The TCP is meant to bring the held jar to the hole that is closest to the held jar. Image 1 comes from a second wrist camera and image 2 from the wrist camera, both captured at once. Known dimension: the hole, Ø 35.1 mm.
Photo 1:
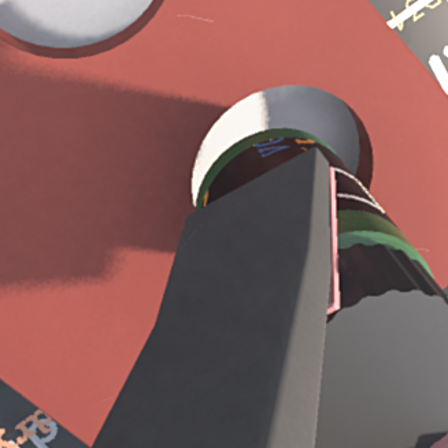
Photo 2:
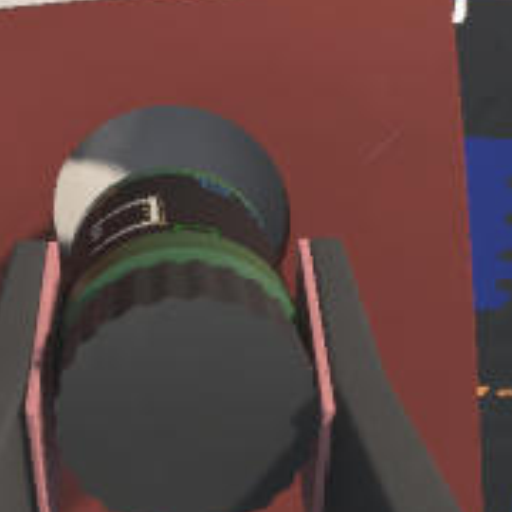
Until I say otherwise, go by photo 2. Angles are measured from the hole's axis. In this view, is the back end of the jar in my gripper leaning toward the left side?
No
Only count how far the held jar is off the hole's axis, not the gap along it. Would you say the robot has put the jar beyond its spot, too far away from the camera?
Yes
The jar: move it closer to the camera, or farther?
Closer
